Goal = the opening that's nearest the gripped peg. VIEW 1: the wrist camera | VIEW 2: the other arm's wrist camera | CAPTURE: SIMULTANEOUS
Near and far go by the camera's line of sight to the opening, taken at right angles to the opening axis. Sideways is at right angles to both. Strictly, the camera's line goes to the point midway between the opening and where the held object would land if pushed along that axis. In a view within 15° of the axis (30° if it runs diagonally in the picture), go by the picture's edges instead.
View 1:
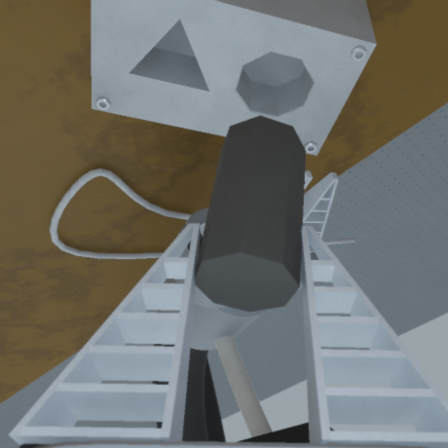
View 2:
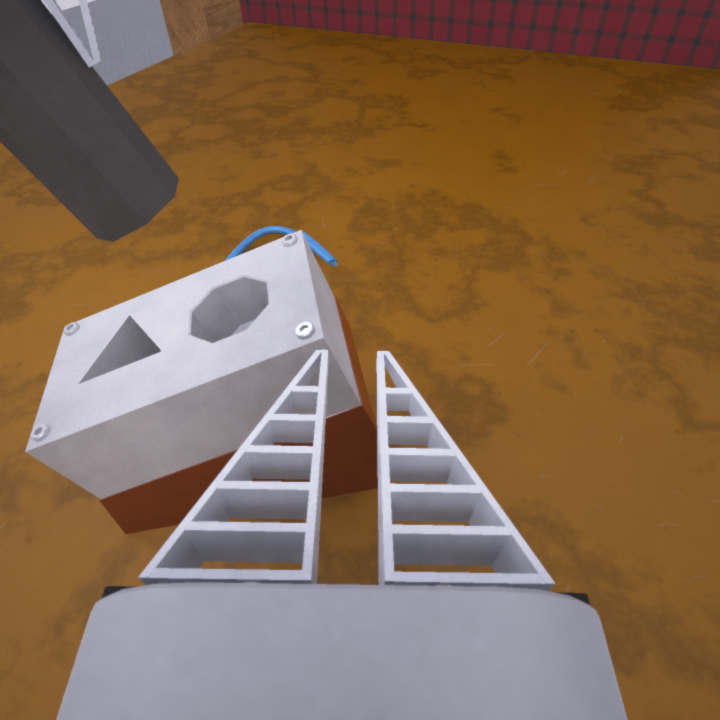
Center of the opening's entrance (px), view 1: (274, 87)
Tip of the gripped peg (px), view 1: (263, 150)
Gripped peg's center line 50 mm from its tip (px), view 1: (249, 256)
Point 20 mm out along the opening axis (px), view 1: (275, 117)
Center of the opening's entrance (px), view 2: (228, 307)
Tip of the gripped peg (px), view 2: (138, 208)
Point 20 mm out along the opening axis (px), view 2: (200, 267)
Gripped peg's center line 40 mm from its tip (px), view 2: (32, 88)
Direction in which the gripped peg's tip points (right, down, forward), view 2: [0.41, 0.60, 0.68]
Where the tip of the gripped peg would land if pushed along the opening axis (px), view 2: (212, 306)
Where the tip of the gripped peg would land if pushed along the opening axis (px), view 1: (262, 75)
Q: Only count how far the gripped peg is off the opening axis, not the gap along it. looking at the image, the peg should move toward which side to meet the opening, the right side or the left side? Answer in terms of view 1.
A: the right side
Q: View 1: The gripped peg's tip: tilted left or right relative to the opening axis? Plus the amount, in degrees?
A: Right, 5°
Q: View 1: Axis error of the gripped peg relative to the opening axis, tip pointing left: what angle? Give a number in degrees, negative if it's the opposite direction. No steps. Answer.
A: -5
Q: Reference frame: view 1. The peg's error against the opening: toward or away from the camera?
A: Toward
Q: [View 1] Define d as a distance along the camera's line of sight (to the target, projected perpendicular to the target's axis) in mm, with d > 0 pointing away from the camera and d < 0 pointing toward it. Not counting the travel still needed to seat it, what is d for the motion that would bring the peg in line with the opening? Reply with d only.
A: 6.1
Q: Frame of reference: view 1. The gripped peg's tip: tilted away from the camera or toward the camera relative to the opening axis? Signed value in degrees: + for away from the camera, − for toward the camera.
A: +4
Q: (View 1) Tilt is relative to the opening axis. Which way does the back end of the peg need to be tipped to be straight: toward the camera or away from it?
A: The back end needs to be tipped away from the camera.
